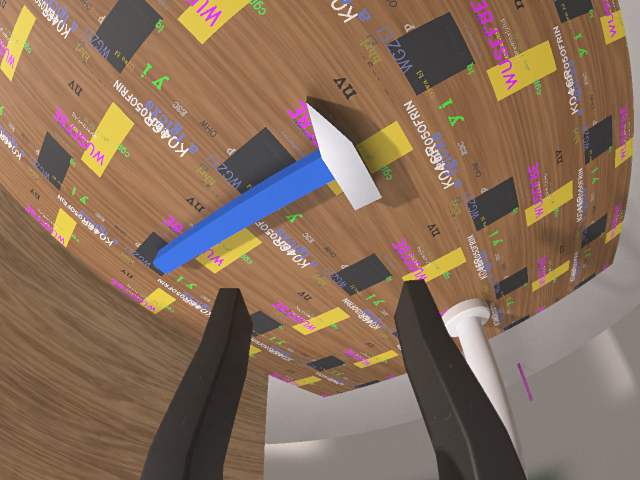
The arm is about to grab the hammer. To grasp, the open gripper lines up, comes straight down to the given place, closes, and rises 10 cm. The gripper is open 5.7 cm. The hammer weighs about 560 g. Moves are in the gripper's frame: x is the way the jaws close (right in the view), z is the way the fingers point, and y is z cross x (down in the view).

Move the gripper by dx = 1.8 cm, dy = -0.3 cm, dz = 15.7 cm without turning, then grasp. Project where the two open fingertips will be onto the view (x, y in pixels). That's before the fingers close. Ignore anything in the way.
(303, 141) and (372, 139)

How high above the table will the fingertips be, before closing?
2.0 cm

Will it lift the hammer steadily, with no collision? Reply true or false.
true
